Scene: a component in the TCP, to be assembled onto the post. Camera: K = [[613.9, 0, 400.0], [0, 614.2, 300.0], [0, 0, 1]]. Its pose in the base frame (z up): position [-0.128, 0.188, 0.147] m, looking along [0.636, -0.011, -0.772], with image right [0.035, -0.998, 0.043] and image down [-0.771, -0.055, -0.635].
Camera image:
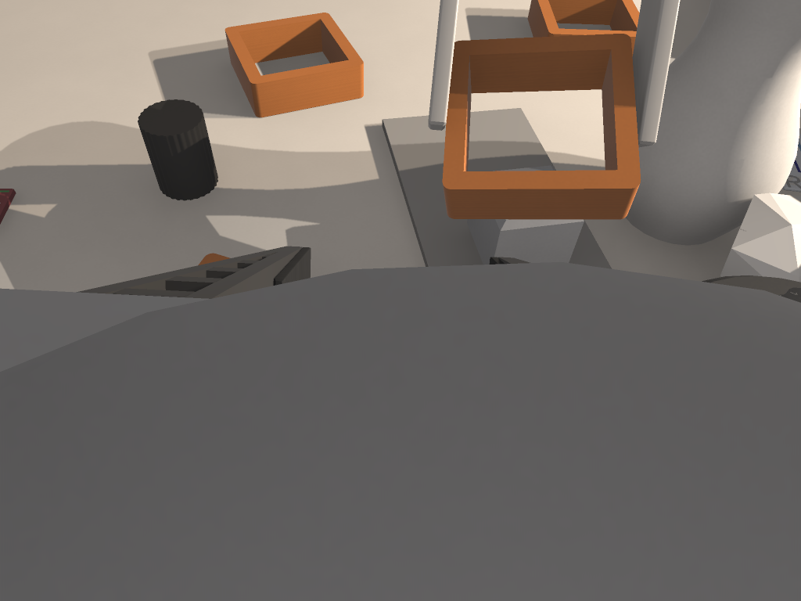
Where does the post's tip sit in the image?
(529, 191)
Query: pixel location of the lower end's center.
(535, 145)
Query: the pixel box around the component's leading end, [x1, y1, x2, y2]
[446, 74, 628, 220]
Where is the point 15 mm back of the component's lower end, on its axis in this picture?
(539, 109)
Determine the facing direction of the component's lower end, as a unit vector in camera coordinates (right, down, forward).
[0.14, 0.36, 0.92]
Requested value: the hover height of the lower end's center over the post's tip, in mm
17.0 mm
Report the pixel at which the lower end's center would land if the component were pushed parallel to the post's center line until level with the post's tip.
(523, 192)
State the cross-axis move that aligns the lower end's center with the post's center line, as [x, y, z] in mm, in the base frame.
[0.6, -1.9, 0.0]
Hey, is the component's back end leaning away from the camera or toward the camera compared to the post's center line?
toward
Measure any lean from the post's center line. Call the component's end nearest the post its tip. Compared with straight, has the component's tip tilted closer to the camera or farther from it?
Farther from the camera.
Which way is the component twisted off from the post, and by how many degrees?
Clockwise, 17°
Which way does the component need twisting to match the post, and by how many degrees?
Counterclockwise, 17°
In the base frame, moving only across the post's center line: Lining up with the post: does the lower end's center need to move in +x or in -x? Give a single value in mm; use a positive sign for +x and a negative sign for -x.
0.6
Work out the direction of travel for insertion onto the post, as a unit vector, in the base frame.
[0.00, 0.00, -1.00]
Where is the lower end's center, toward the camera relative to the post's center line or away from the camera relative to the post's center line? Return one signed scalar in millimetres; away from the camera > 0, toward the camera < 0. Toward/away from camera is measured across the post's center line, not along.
-1.1
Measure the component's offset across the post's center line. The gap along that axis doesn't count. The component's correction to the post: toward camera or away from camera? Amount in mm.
Away from camera, 1.1 mm.
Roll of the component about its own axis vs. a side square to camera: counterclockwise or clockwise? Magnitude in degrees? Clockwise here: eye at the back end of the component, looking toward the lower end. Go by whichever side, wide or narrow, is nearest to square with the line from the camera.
counterclockwise, 5 degrees
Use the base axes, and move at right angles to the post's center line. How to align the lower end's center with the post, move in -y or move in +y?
-y
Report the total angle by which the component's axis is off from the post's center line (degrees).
21 degrees
